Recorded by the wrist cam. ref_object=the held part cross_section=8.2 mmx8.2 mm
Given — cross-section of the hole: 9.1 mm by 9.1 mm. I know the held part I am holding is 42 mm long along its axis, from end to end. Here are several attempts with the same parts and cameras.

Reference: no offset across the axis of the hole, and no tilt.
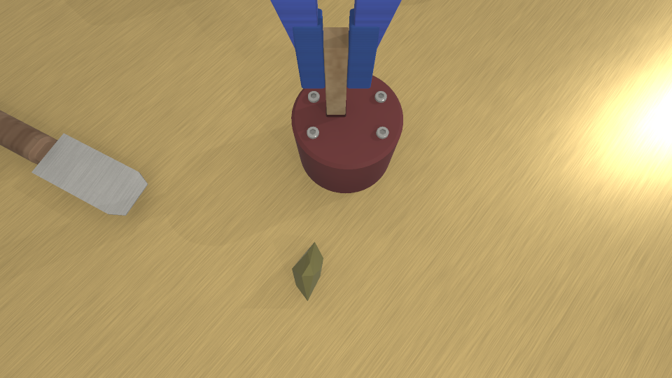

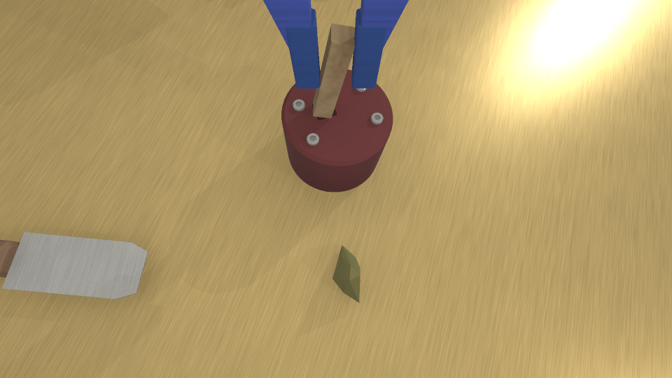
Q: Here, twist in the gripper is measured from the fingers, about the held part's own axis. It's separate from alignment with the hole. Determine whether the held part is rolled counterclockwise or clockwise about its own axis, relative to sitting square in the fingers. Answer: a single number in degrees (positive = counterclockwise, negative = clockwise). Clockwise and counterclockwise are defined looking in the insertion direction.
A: 1

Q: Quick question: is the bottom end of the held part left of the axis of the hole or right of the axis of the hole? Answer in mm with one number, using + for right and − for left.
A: -0.9

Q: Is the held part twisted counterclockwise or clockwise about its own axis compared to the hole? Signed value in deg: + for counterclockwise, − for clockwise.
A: -21

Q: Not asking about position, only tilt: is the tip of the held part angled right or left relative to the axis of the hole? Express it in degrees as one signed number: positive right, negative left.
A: -8

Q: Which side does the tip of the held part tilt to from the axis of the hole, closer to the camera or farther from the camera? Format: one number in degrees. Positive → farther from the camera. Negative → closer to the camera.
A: -4

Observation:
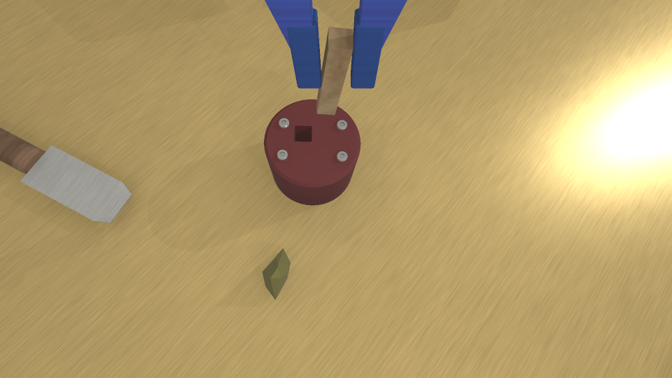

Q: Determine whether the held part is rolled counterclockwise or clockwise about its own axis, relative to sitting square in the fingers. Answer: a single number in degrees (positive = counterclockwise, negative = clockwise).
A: 0

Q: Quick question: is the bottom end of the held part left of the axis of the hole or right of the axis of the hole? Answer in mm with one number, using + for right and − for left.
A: 10.8

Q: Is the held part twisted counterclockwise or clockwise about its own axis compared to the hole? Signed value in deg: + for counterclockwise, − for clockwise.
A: 0

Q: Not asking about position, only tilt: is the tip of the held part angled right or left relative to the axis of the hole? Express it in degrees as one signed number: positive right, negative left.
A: -4

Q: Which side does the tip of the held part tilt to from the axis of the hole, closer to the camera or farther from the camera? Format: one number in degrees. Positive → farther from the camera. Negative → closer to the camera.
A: 0

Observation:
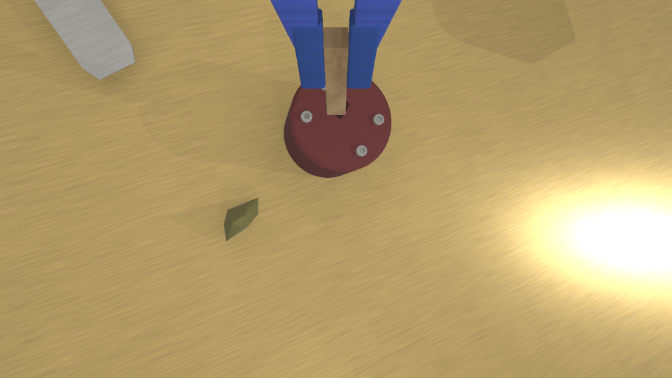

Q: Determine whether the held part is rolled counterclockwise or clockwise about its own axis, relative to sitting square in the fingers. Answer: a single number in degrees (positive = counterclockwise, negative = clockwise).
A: 1

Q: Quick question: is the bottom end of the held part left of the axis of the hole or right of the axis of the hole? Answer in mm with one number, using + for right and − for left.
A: -3.0

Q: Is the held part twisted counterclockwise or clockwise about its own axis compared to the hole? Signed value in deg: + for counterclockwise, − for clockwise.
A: 28

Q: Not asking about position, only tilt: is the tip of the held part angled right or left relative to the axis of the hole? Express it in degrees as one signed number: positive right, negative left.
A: 13

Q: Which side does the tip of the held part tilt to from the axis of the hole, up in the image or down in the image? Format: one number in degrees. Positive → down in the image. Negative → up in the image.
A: 14

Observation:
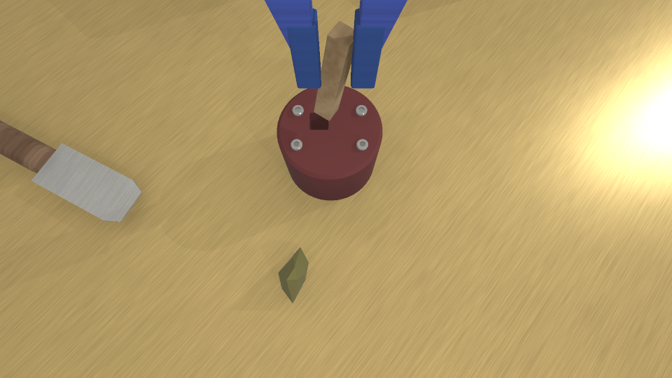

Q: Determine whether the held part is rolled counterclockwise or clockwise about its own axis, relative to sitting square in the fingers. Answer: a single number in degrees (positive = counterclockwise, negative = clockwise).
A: -30

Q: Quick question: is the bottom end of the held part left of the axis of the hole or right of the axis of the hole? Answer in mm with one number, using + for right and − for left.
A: 3.7

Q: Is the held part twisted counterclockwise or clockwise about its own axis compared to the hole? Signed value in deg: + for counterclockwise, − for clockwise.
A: -31

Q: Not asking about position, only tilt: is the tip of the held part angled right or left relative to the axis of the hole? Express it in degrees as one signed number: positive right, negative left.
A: -10

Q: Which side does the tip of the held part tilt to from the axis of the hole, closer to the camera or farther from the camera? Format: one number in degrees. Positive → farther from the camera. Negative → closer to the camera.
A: -5

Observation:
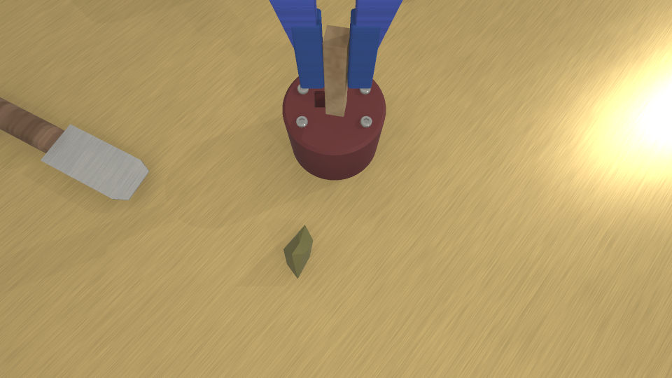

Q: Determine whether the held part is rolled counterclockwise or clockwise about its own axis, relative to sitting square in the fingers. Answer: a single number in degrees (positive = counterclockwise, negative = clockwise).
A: -10

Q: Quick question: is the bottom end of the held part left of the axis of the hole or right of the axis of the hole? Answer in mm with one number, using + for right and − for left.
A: 5.7

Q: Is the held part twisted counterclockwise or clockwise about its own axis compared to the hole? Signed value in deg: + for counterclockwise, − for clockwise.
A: -10

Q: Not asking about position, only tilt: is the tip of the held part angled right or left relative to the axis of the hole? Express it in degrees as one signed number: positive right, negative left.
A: 0

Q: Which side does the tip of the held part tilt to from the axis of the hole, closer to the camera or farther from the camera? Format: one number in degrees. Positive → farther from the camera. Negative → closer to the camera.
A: -1

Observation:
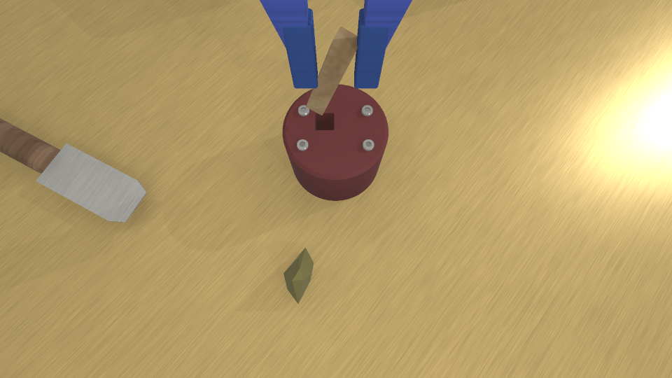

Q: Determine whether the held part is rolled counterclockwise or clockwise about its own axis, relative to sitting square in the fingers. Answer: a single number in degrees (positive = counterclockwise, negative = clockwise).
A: -23

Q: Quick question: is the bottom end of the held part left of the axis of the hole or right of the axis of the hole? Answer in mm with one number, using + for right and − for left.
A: -2.6

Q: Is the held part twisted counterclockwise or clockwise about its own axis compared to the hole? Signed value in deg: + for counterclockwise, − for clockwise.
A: -23

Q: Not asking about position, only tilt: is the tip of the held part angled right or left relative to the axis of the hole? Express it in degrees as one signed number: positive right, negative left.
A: -16

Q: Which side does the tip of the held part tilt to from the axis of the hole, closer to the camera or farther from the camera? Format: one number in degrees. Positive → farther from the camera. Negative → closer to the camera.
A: 3

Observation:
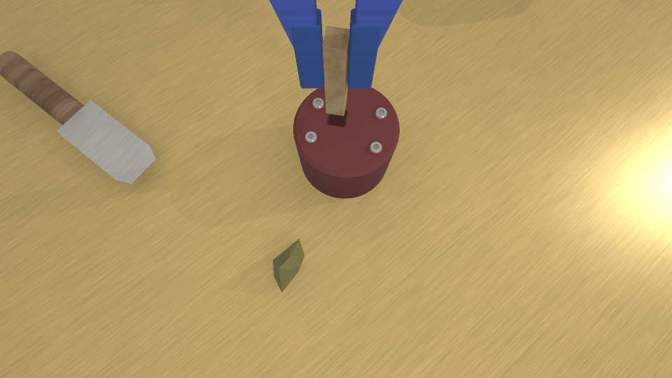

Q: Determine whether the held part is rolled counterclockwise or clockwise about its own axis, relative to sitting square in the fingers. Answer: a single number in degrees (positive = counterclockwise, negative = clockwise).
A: -10

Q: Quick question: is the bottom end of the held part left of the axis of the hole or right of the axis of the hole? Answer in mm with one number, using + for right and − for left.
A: -0.3

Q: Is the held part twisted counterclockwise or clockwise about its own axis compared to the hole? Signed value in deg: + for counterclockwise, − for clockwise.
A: 0

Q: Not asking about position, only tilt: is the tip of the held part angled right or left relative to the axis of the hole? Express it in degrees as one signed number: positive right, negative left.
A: 0

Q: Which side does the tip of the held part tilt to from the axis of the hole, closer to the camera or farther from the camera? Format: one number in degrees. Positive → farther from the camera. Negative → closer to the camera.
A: 0
